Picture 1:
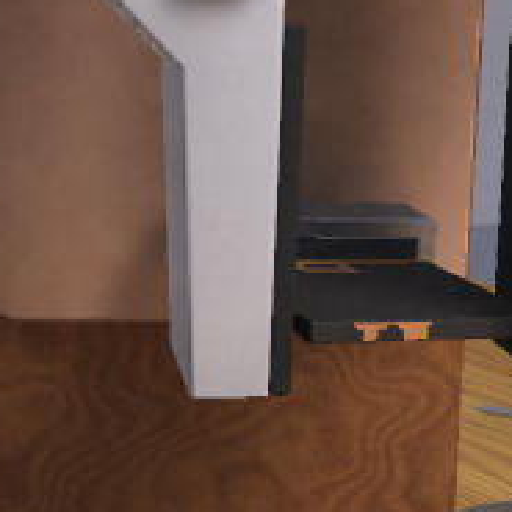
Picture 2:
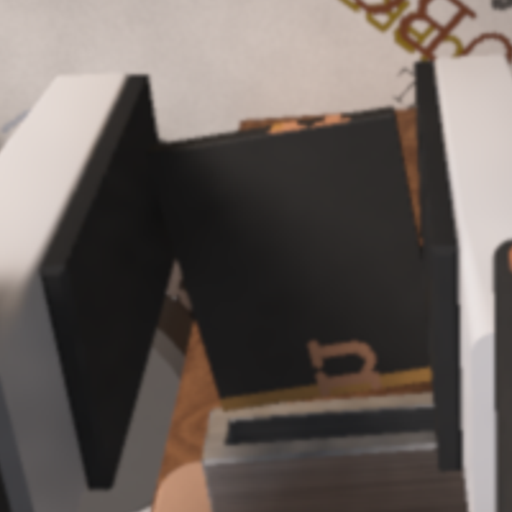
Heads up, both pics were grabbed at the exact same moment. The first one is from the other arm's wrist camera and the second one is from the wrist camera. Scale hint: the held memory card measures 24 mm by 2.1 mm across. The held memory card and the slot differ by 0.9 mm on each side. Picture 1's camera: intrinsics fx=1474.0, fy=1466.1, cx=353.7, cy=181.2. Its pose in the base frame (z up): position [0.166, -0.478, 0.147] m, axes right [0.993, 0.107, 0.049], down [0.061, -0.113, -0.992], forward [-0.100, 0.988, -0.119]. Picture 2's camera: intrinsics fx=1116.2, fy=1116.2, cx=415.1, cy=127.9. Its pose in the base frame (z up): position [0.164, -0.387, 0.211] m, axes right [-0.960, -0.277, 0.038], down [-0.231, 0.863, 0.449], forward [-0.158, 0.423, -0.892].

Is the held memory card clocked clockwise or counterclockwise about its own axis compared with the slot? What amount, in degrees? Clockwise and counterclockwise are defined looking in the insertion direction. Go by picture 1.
0°

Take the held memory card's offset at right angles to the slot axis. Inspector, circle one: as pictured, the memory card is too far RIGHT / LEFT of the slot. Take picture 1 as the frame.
Right

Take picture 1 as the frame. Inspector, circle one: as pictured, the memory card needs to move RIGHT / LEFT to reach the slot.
Left

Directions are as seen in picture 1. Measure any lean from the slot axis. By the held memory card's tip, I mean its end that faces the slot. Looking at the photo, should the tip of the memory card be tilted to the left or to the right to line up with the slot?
To the right.

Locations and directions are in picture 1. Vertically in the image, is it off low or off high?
Low

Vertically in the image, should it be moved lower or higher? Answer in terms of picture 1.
Higher
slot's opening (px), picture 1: [312, 253]
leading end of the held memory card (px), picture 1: [327, 268]
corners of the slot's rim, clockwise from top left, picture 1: [204, 236], [417, 238], [416, 270], [203, 269]
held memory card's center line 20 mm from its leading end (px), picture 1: [386, 304]
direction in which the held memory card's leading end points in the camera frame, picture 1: [-0.32, -0.13, 0.94]
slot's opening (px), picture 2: [346, 423]
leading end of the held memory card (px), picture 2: [333, 390]
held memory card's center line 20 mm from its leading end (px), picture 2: [295, 235]
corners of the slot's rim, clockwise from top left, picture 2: [229, 419], [463, 402], [466, 427], [225, 444]
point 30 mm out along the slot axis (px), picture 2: [320, 183]
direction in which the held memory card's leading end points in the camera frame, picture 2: [0.16, 0.88, 0.45]
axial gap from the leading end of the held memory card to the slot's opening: 3.7 mm
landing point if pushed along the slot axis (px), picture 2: [336, 416]
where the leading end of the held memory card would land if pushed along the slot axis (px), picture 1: [320, 263]
